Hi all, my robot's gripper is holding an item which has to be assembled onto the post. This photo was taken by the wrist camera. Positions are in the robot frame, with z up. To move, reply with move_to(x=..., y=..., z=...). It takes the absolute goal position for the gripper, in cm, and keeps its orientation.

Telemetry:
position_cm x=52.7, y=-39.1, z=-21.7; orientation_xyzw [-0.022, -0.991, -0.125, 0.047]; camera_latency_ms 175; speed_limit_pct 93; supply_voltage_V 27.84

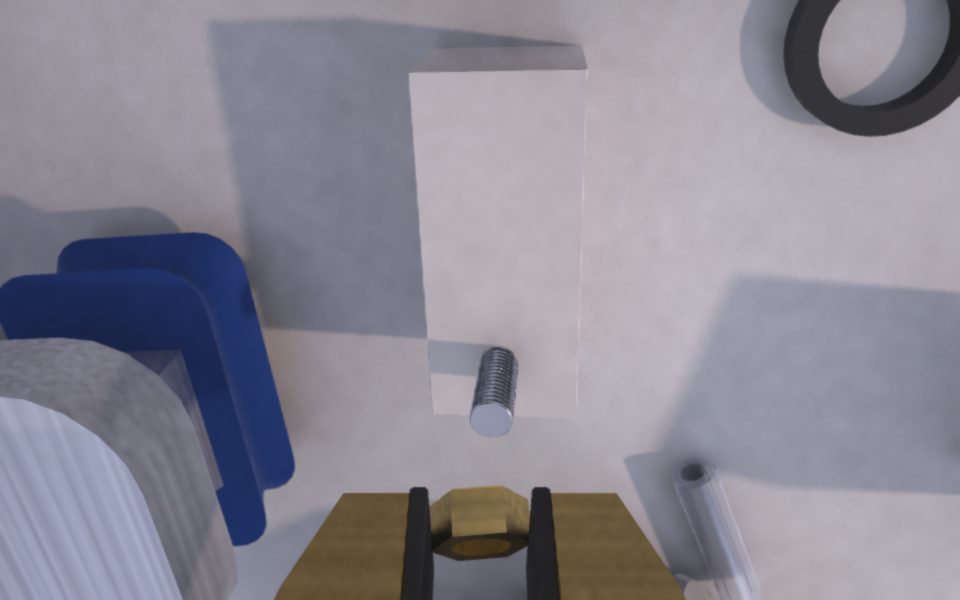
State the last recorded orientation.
[-0.022, -0.991, -0.125, 0.047]
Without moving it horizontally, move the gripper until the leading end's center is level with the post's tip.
move_to(x=52.7, y=-39.1, z=-23.4)
